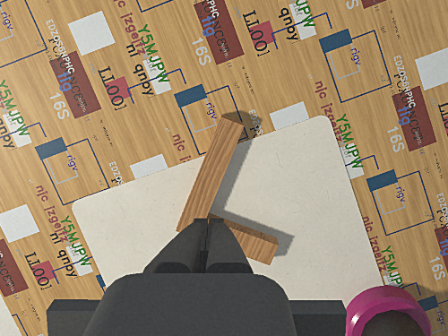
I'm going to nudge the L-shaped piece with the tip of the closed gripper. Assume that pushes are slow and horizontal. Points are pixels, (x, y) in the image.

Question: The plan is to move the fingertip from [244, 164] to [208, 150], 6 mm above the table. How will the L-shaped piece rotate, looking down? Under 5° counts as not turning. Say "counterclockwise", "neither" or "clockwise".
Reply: counterclockwise
